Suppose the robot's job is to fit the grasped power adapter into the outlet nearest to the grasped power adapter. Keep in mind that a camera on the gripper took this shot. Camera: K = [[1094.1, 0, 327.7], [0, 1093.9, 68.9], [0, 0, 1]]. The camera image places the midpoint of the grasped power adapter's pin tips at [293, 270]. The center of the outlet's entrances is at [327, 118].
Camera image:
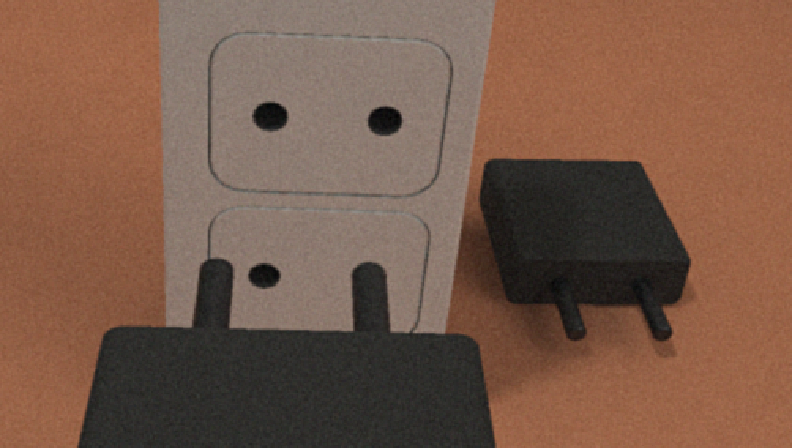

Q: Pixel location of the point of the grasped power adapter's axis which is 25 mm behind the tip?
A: [289, 431]
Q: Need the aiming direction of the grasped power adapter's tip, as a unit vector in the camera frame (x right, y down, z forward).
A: [-0.01, -0.53, 0.85]
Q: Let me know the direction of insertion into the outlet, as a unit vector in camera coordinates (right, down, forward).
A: [-0.02, -0.51, 0.86]
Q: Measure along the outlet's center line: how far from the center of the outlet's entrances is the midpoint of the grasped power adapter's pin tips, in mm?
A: 46.2 mm
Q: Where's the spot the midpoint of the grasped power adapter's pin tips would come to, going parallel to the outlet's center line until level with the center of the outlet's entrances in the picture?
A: [295, 80]
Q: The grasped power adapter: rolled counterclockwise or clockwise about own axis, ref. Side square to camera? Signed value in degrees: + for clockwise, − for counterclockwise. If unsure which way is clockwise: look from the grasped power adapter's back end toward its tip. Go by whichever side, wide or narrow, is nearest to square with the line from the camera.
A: 0
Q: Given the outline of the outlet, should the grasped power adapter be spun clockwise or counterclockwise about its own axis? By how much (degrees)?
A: Clockwise, 1°
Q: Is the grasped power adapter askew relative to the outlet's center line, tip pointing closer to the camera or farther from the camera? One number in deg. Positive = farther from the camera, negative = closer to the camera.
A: -1
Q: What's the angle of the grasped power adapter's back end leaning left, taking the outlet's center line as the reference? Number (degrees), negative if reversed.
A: 1
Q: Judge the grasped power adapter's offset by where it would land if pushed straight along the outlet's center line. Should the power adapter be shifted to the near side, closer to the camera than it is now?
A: No
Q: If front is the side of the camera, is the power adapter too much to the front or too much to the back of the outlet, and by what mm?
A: Too much to the front, 7.5 mm.
